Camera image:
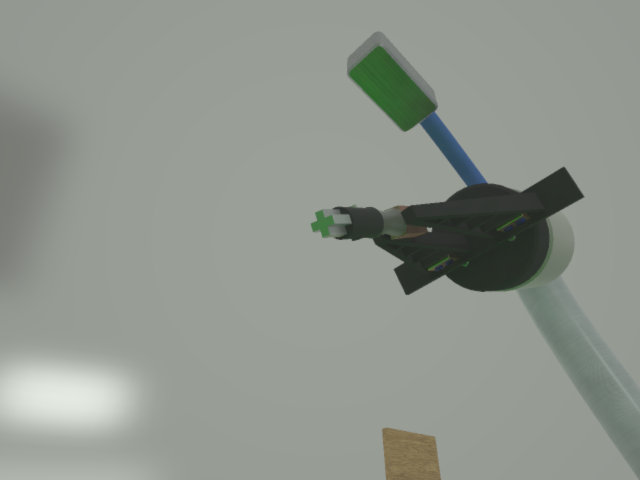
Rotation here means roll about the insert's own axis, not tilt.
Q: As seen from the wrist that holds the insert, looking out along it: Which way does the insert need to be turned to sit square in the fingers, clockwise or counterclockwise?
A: clockwise
